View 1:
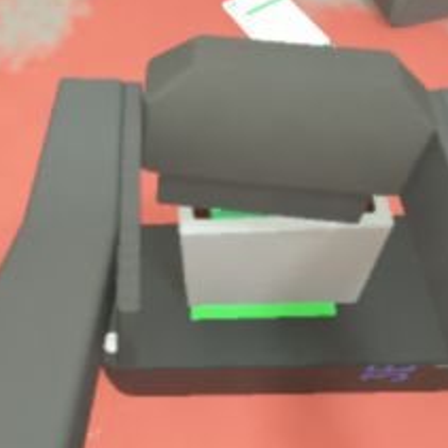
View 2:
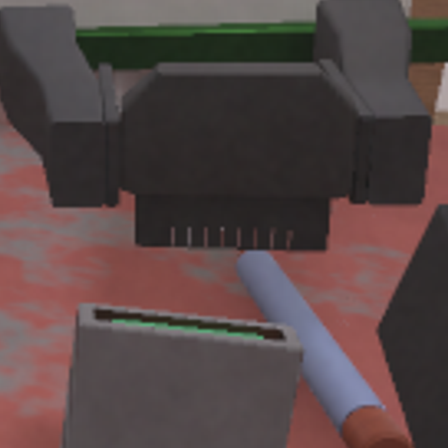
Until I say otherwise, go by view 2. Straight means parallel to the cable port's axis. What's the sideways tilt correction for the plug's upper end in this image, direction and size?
Right, 6°

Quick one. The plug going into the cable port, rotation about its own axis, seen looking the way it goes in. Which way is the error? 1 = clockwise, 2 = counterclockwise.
1

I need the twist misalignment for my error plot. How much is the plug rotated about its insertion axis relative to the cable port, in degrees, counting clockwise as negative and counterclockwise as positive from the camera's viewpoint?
-5°

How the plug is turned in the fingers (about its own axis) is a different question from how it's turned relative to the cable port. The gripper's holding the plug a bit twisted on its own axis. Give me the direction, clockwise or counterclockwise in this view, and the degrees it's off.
Clockwise, 5°

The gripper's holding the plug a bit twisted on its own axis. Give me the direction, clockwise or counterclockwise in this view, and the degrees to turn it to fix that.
Counterclockwise, 5°

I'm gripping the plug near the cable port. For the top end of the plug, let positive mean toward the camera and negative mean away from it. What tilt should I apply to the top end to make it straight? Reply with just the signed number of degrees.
-8

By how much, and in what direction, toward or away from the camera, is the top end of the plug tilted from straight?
8° toward the camera

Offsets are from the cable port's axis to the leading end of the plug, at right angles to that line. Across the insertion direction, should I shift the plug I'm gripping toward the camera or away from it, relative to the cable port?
I should shift it toward the camera.

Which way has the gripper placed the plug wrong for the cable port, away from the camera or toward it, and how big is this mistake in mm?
Away from the camera, 7.2 mm.

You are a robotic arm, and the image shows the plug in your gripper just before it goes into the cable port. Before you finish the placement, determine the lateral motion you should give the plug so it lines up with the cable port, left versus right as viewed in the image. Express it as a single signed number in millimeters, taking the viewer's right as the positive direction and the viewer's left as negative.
-4.5 mm

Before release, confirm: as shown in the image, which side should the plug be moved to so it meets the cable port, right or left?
Left
